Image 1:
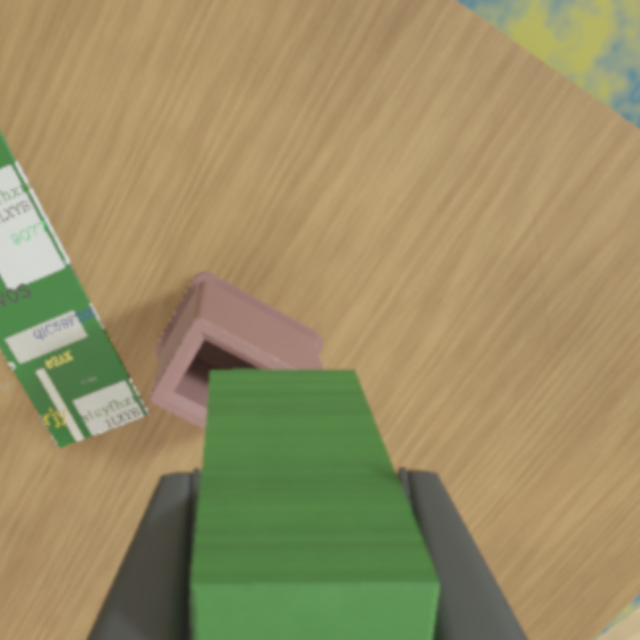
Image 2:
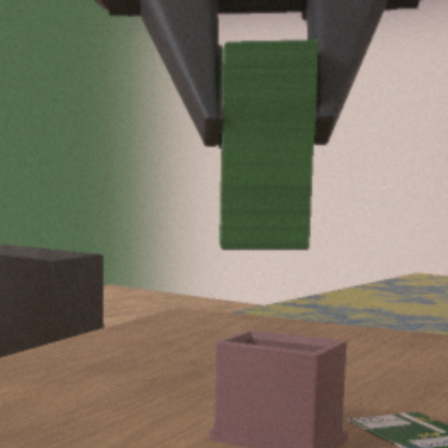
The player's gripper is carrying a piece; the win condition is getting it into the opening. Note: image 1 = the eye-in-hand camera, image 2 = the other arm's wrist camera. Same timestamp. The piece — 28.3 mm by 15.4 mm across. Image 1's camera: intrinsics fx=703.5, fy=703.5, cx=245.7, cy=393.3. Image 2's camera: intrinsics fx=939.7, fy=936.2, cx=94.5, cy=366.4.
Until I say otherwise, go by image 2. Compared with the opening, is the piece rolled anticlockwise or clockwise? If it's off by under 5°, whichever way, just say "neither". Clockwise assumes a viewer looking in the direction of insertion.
Anticlockwise
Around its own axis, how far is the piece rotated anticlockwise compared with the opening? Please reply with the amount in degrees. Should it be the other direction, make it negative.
30
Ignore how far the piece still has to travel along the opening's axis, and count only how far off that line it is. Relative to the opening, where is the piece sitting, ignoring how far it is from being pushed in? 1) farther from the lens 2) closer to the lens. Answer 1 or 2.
2
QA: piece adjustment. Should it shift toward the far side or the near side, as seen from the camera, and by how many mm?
Far side, 14.7 mm
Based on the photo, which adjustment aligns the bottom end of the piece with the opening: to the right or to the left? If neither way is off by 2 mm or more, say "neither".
Right
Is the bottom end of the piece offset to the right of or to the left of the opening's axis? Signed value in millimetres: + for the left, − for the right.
7.1
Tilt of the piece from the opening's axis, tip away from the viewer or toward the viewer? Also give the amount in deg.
0°
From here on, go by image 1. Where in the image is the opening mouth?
(239, 395)
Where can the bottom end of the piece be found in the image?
(281, 403)
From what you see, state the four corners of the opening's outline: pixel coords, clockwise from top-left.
(203, 341), (306, 395), (272, 445), (172, 395)
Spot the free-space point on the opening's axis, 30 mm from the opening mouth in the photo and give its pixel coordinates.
(239, 453)
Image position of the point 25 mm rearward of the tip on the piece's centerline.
(290, 467)
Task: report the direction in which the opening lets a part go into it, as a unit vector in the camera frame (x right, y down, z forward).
[-0.01, -0.42, 0.91]
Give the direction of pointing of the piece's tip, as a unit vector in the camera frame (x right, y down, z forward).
[-0.01, -0.42, 0.91]
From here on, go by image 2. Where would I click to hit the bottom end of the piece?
(262, 247)
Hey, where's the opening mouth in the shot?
(281, 341)
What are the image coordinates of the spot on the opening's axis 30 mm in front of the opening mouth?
(284, 256)
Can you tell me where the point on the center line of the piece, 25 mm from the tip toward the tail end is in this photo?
(265, 170)
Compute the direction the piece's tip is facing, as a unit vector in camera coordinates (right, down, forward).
[0.01, 0.97, 0.23]
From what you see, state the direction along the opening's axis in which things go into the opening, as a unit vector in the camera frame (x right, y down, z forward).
[0.01, 0.97, 0.23]
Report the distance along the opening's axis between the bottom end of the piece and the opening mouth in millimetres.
34.5 mm
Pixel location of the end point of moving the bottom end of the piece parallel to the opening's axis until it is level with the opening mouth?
(259, 349)
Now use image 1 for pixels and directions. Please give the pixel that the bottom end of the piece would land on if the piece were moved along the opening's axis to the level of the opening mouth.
(273, 343)
